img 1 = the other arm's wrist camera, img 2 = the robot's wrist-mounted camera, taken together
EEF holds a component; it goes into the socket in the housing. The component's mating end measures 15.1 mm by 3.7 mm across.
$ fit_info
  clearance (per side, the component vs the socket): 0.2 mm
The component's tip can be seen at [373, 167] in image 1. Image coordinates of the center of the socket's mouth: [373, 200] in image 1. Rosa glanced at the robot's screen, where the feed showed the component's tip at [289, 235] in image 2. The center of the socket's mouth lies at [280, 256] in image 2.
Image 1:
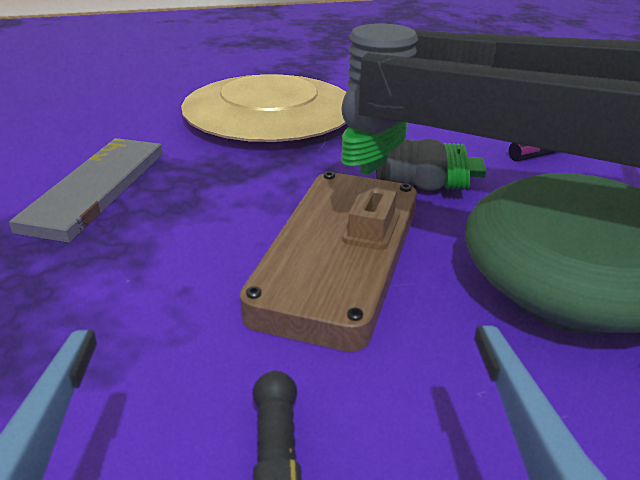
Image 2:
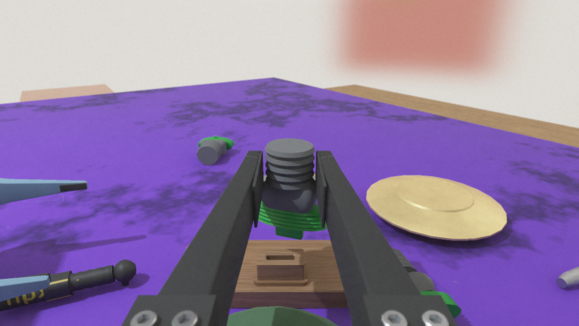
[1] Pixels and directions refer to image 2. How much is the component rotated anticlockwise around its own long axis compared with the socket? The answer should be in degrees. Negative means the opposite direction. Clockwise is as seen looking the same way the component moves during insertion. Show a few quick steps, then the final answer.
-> Across its leading end, its midline runs from [276, 233] to [302, 238]
Matched to the socket, that would run from [276, 235] to [302, 235]
So it's rolled about 18° clockwise
Answer: -18

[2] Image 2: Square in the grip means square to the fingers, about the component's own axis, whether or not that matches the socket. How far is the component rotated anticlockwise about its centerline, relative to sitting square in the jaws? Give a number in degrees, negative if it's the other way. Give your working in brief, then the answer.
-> Across its leading end, its midline runs from [276, 233] to [302, 238]
Square in the fingers, that would run from [276, 235] to [302, 235]
So it's rolled about 18° clockwise
Answer: -18

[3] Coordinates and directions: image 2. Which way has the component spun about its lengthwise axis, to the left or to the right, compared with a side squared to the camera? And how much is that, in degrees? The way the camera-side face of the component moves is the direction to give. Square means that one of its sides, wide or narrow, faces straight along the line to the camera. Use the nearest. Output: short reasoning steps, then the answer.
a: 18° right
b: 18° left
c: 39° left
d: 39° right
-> Across its leading end, its midline runs from [276, 233] to [302, 238]
Square to the camera, that would run from [276, 235] to [302, 235]
So it's rolled about 18° to the left
Answer: b

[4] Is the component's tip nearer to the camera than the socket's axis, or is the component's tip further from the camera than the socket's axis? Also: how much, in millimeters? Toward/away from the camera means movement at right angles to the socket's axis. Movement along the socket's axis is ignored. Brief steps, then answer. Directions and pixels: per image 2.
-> Image 2: leading end at [289, 235], socket at [280, 256]
Image 1: leading end at [373, 167], socket at [373, 200]
Let g be the gap along the axis, d the offset away from image 2's camera, and s the offset to the right in image 2
s ≈ 4.8 mm
In image 2 it looks 10.7 mm out along the axis: 0.8 g + 0.6 d - 0.01 s = 10.7
In image 1 it looks -1.0 mm across the axis (right is positive): -0.99 d + 0.17 s = -1.0
Solving: g = 12.1 mm, d = 1.8 mm
Answer: 1.8 mm further

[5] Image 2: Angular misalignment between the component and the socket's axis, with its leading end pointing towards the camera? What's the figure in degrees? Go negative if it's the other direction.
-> 0

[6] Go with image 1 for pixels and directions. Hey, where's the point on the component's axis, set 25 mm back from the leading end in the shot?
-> [378, 105]

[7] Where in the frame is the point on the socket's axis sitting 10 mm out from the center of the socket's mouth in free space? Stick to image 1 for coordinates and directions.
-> [375, 178]

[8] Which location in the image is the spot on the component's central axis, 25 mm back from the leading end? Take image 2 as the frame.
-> [289, 194]

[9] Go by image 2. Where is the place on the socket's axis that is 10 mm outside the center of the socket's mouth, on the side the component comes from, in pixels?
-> [280, 241]

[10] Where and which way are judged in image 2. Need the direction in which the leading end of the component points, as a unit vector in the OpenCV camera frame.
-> [0.00, 0.93, 0.38]

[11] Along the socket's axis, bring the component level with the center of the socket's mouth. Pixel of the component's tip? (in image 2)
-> [289, 254]

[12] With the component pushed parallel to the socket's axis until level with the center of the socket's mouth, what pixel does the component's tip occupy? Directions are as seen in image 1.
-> [371, 194]

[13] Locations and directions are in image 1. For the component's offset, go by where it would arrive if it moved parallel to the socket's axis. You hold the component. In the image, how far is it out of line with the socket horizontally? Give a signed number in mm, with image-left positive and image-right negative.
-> +1.0 mm

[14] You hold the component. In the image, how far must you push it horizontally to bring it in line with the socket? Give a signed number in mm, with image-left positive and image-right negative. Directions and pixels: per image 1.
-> -1.0 mm
